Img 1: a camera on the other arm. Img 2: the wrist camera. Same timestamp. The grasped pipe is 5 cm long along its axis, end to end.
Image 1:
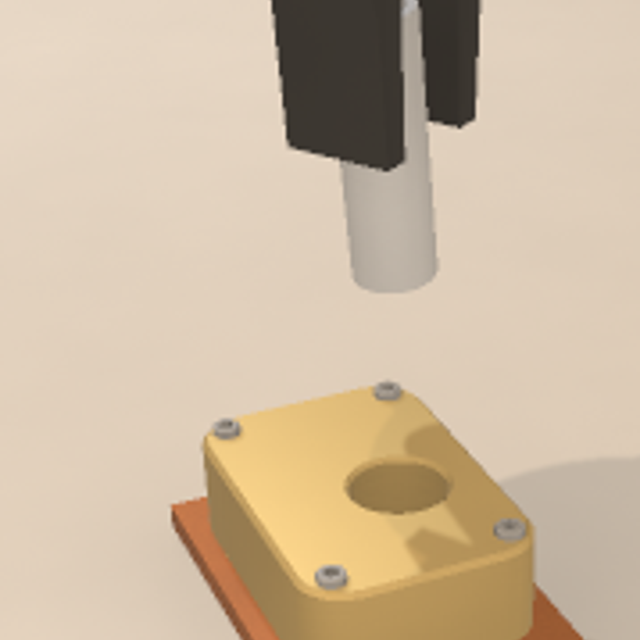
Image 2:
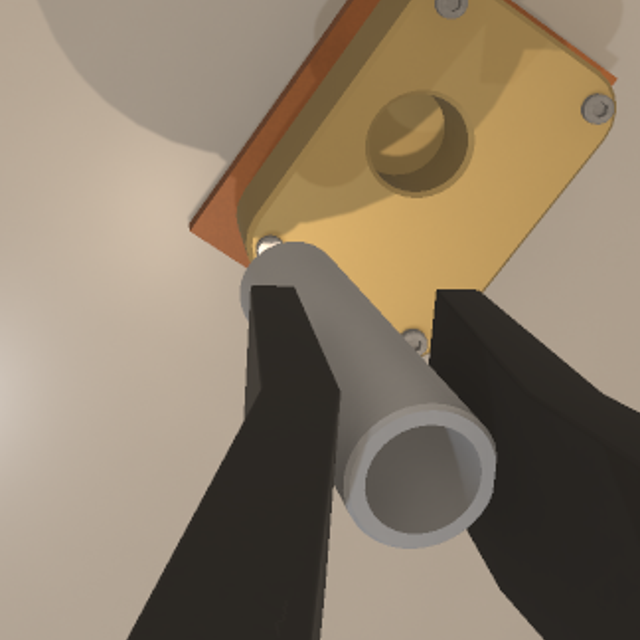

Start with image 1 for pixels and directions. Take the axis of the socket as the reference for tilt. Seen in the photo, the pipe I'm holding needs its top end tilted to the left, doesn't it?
No
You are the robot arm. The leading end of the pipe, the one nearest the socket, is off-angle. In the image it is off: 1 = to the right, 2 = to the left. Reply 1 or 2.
1
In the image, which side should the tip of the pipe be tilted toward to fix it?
Left
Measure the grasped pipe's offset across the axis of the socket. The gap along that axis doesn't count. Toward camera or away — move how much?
31 mm toward the camera.
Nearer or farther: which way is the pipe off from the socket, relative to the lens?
Farther
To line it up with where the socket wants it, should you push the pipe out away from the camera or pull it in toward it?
Pull in
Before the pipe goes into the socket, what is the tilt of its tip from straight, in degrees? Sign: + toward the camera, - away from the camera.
-5°
